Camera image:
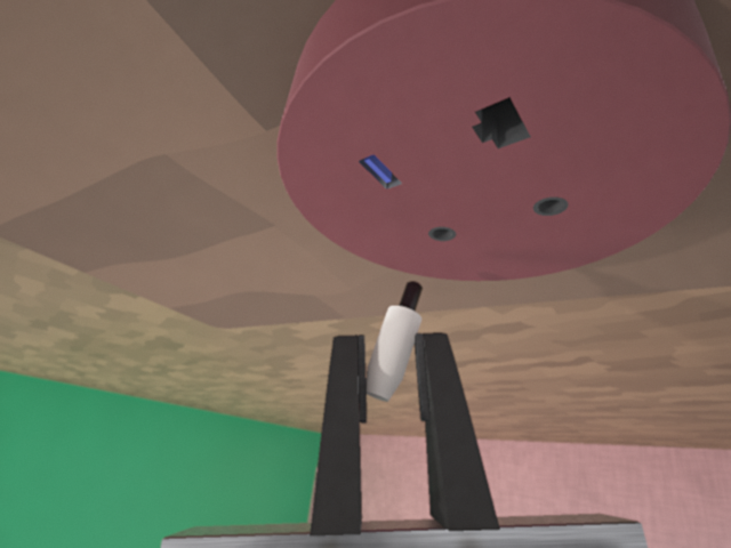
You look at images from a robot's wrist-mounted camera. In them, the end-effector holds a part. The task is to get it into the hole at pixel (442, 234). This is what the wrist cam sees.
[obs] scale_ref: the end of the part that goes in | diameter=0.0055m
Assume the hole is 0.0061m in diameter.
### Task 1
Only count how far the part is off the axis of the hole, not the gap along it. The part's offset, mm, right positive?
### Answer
-7.1 mm
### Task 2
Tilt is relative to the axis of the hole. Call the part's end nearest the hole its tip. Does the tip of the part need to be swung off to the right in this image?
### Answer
No.
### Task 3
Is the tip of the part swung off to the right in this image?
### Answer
Yes.
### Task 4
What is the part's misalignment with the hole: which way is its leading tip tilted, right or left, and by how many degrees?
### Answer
Right, 12 degrees
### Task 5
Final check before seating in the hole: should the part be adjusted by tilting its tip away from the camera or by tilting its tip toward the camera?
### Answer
It should be adjusted by tilting its tip 2° toward the camera.
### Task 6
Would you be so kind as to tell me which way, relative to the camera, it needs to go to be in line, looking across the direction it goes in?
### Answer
Toward the camera
